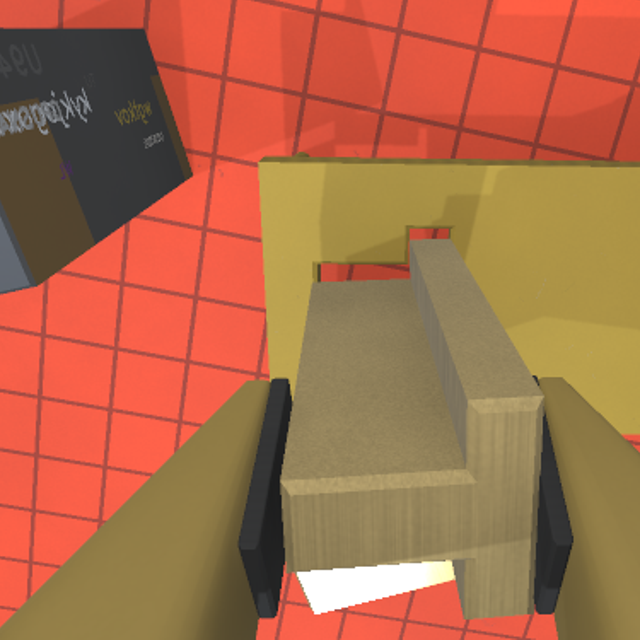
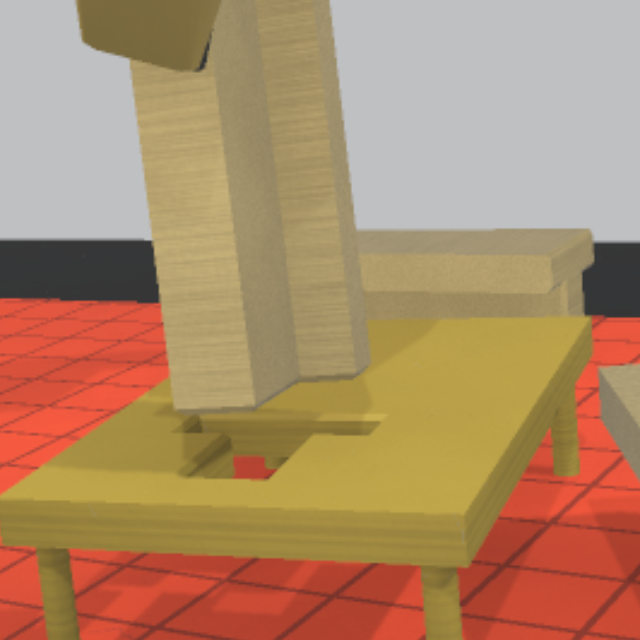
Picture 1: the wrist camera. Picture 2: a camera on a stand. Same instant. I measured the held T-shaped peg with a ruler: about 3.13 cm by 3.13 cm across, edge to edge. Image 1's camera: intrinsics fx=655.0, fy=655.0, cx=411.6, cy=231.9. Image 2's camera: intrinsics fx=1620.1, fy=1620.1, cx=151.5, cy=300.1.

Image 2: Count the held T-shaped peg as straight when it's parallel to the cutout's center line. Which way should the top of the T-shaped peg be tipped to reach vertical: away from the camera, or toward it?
toward
